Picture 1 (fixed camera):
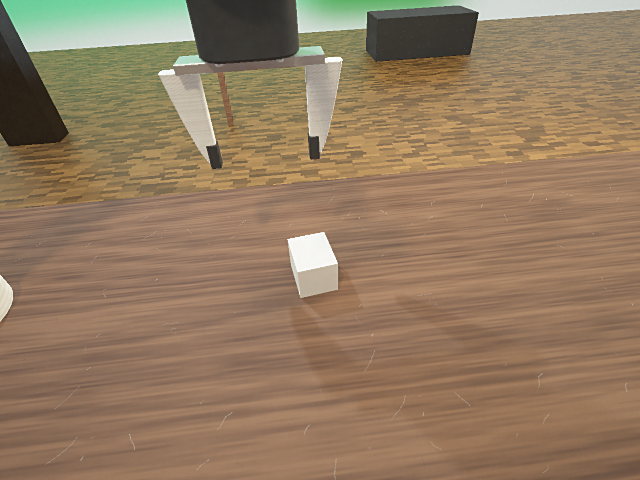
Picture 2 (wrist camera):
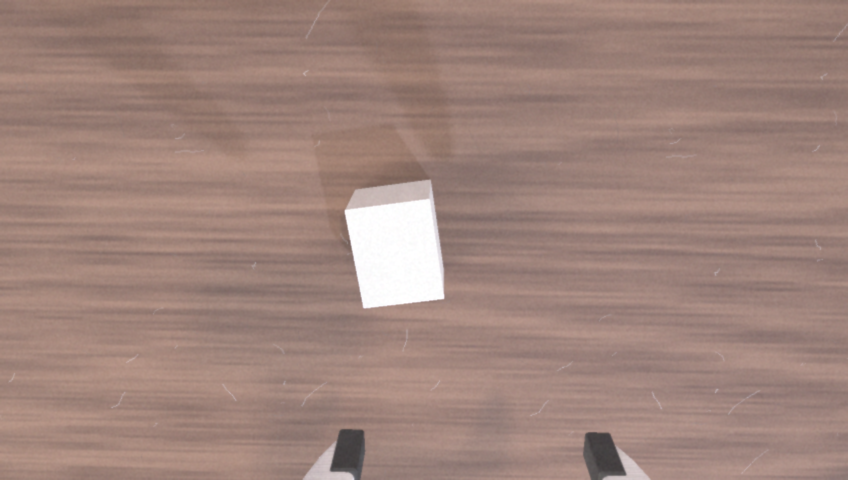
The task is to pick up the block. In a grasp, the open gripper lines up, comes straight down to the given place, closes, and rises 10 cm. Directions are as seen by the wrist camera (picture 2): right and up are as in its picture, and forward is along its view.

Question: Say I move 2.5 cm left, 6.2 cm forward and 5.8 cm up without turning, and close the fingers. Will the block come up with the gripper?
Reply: Yes.

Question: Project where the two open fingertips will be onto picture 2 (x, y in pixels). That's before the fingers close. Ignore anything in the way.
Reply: [316, 242] and [478, 242]

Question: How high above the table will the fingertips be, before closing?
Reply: 1.2 cm

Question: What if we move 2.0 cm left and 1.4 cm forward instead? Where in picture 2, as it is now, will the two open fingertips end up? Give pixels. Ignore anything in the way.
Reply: [305, 426] and [507, 428]

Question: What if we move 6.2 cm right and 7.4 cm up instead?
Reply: [577, 186] and [797, 187]
